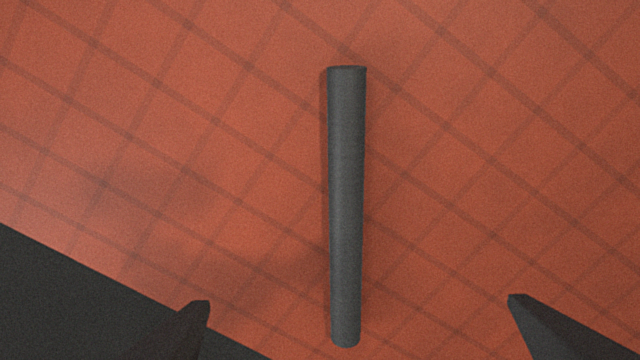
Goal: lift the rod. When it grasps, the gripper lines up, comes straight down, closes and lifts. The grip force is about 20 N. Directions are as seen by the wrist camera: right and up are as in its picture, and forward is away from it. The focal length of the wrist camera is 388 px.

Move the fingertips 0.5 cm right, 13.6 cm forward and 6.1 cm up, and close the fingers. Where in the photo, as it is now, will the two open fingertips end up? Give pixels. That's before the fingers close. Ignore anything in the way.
[277, 143] and [414, 140]

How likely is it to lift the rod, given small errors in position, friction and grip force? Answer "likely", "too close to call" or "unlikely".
likely

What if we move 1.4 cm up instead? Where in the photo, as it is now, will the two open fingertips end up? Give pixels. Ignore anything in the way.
[210, 256] and [507, 250]

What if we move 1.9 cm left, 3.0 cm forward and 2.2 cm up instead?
[182, 220] and [418, 215]

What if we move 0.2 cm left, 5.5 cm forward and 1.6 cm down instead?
[241, 300] and [443, 296]

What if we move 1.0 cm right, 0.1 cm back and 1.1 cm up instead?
[242, 268] and [543, 261]

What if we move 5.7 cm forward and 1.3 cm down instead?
[246, 293] and [445, 289]

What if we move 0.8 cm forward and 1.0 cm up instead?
[216, 267] and [495, 261]

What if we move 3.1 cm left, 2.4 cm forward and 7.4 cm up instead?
[143, 79] and [389, 73]
